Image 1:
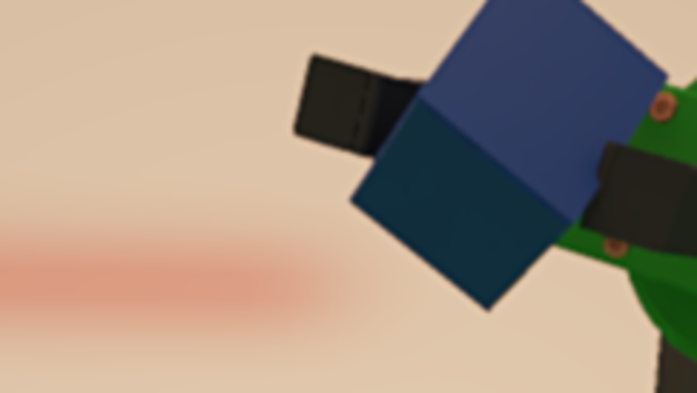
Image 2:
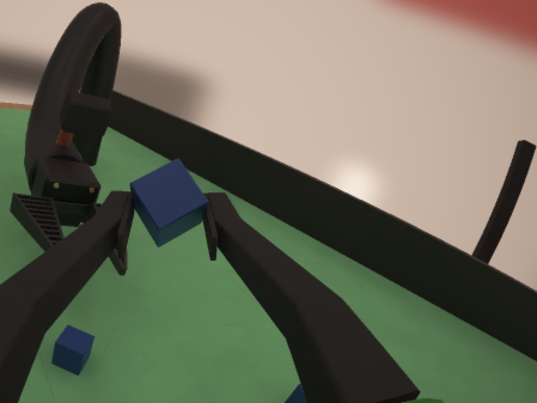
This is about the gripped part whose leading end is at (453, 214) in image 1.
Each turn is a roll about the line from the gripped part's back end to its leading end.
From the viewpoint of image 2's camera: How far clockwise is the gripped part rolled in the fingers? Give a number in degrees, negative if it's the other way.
-32

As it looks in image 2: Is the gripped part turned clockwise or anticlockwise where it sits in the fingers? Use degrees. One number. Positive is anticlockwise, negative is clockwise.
+32

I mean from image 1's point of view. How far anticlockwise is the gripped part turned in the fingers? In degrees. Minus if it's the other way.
-32

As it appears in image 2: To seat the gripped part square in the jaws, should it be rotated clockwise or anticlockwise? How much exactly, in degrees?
Clockwise, 32°
